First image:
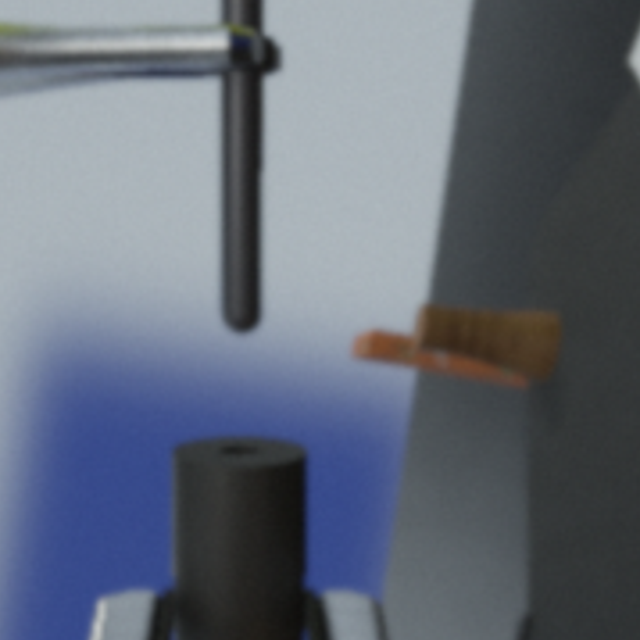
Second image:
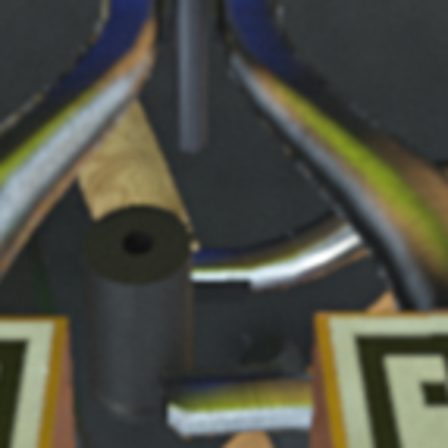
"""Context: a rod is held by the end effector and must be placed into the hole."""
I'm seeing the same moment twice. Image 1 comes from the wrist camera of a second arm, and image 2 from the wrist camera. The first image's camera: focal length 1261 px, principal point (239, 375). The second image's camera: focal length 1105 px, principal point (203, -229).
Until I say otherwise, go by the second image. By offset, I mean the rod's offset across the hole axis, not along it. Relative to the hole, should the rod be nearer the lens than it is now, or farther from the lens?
Nearer

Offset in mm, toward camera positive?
-1.6 mm

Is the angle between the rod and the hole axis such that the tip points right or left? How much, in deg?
0.0 degrees

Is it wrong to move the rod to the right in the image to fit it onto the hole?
Yes

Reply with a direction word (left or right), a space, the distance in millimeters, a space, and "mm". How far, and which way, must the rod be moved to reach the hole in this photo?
left 7.7 mm

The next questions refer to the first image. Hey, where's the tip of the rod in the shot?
(241, 333)

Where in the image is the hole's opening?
(239, 450)

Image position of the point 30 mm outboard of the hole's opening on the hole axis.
(239, 189)

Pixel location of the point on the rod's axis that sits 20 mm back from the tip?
(242, 146)

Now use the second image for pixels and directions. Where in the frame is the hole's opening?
(138, 242)

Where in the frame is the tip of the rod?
(190, 149)

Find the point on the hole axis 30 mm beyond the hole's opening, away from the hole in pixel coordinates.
(133, 66)

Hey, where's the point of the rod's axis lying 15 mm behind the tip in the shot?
(190, 59)

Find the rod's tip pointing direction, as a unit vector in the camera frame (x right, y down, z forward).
[0.00, 0.94, 0.34]

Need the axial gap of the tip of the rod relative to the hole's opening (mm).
14.7

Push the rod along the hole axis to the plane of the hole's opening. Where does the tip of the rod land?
(191, 232)

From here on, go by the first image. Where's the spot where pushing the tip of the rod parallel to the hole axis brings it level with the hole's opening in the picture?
(241, 466)
